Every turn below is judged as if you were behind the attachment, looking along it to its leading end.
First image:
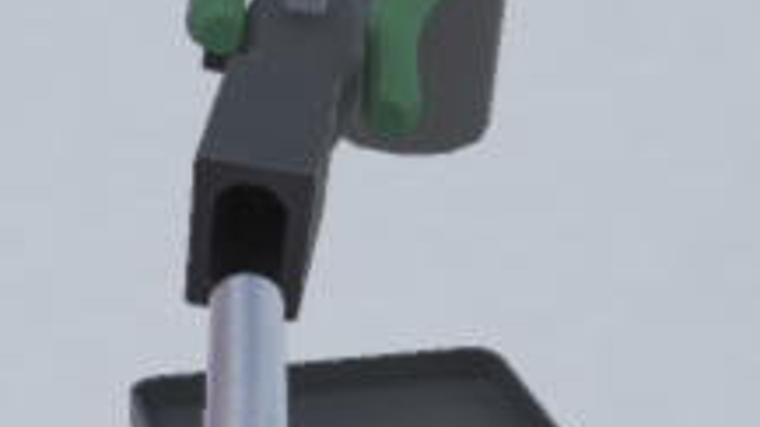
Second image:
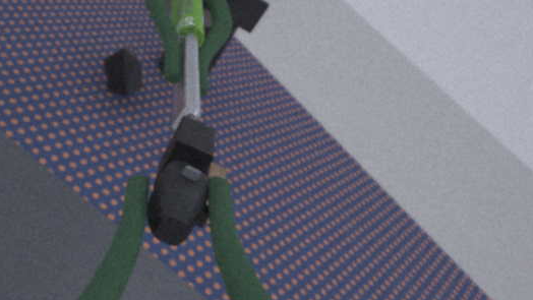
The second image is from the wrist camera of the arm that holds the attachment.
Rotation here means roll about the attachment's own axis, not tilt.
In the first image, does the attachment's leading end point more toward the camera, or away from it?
toward
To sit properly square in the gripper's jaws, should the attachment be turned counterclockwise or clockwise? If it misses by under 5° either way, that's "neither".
counterclockwise
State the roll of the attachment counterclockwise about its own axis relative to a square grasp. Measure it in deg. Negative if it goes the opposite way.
-23
